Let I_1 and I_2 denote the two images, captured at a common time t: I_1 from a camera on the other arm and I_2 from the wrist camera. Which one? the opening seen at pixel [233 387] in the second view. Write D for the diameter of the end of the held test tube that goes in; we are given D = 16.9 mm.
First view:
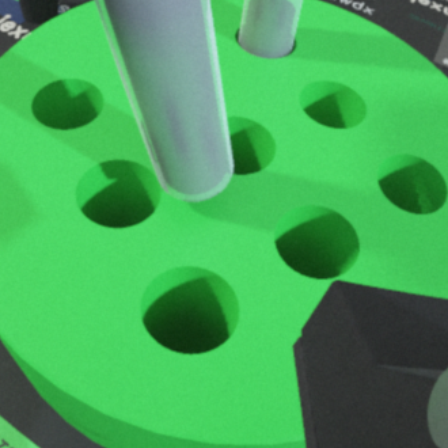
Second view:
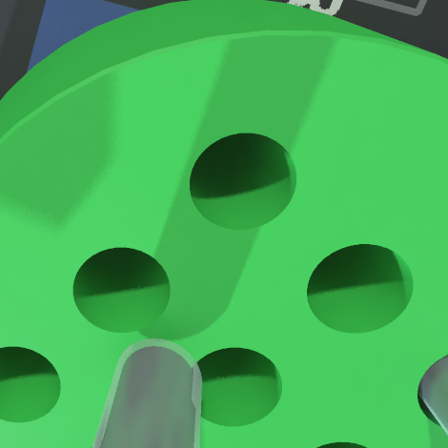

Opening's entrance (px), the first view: [237, 144]
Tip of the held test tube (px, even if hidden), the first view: [195, 170]
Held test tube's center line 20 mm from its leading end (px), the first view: [181, 116]
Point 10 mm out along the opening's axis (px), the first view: [242, 116]
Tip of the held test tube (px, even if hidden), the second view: [158, 376]
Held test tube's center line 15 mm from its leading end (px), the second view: [152, 413]
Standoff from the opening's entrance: 6 mm
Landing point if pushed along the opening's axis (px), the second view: [155, 358]
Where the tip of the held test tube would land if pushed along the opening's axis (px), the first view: [193, 186]
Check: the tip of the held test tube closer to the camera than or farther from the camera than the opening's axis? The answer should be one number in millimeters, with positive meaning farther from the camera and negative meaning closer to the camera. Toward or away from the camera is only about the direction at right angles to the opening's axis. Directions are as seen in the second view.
-10
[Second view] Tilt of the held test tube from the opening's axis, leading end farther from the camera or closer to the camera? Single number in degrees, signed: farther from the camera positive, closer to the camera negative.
+11
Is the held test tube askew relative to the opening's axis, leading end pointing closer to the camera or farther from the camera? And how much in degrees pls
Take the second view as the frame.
11 deg farther
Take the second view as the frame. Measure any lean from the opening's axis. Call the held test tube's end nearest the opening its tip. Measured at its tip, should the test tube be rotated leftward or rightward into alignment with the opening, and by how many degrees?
Leftward, 8°
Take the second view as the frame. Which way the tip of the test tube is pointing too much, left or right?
It points too much to the right.
